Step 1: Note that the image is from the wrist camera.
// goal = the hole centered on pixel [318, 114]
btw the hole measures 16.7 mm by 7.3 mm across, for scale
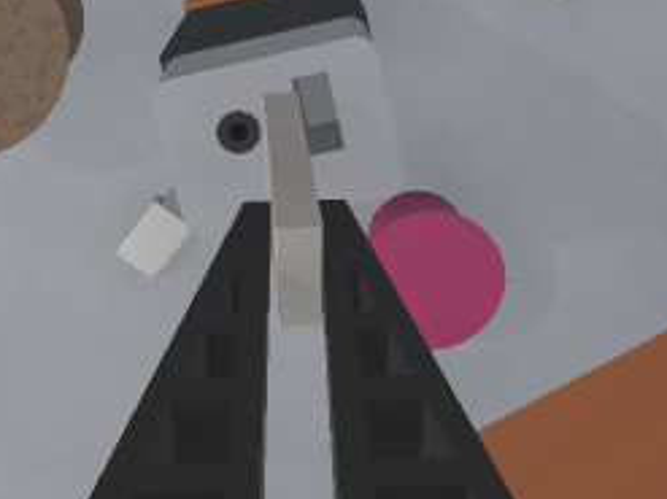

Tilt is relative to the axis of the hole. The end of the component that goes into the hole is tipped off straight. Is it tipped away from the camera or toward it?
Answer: toward

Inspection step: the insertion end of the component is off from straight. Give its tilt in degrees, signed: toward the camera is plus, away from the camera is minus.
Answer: 7°

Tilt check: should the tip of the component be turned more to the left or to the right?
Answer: right

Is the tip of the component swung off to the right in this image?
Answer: No.

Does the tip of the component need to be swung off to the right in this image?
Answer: Yes.

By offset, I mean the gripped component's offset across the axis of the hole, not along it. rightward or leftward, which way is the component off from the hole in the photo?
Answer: leftward

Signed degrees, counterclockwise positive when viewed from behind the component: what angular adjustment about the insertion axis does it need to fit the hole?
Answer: +12
